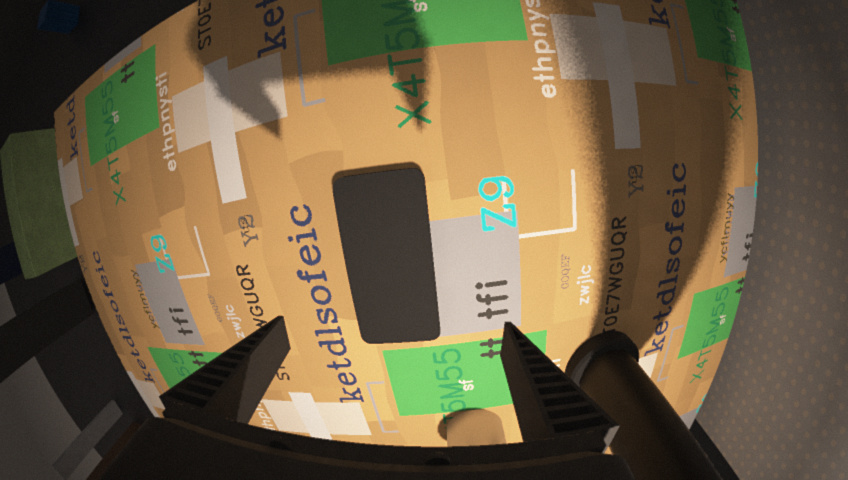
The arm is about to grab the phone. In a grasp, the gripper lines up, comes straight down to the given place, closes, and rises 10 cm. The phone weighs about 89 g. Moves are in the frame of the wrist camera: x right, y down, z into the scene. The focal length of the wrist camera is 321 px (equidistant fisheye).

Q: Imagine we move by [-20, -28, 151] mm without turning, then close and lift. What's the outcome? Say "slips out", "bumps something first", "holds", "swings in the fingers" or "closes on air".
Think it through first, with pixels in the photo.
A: Open fingertips: [336, 251] and [436, 252]
Their height above the table: 6 mm
Way in: clear.
The fingers overlap it by 3 mm from their tips.
Width at the pads: 76 mm
Once gripped, the pads press on it about 5° from head-on.
Weight: about 89 g
Center of mass: [389, 264], 11 mm horizontally from the middle of where it's gripped
The pads can hold that.
Answer: holds

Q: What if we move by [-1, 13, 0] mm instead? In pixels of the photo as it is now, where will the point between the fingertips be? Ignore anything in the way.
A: [388, 369]

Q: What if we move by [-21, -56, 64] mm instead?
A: [366, 208]

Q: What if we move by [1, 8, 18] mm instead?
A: [396, 344]

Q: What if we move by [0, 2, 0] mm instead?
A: [390, 343]
